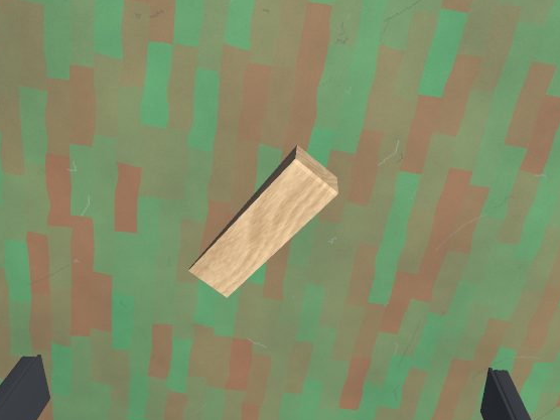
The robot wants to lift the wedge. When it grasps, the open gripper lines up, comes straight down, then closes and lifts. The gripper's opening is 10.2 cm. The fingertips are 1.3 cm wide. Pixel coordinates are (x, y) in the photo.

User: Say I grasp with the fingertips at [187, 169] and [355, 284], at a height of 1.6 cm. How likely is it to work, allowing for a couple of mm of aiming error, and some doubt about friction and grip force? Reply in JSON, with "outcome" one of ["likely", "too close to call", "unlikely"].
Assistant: {"outcome": "too close to call"}
